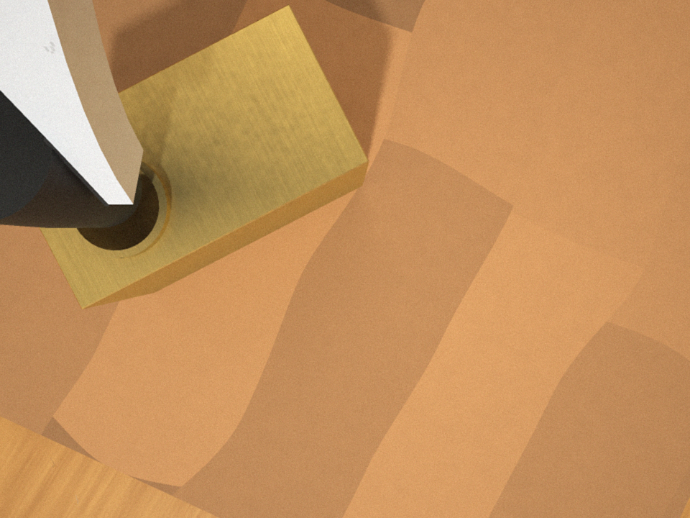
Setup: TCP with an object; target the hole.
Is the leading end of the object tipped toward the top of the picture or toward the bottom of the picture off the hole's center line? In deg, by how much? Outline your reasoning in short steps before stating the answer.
Leading end at [103, 188]
30 mm back along its center line: [24, 163]
If it were straight, that would be at [23, 168]
The difference has a component of 5.1 px toward the top of the picture
At about 5.3 px/mm, that's 5.1 / 5.3 = 1.0 mm
Its back end leans asin(1.0 / 30) = 2° that way, so its leading end points toward the bottom of the picture
So: Down, 2 degrees
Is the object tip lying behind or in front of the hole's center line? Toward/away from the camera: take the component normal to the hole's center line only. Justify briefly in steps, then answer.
Leading end at [103, 188], hole at [114, 206]
Gap along the axis ≈ 5.8 mm
Pushed straight in, it lands at [114, 191]
Its miss has a component of 3.5 px away from the viewer
Scale that way ≈ 3.81 px/mm
Offset = 3.5 / 3.81 = 0.9 mm
So: Behind
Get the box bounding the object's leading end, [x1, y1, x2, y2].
[64, 150, 141, 227]
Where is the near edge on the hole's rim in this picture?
[158, 215]
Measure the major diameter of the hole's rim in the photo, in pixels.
89 px
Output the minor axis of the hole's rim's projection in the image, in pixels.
87 px
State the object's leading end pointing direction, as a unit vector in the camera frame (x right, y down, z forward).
[0.00, 0.01, 1.00]
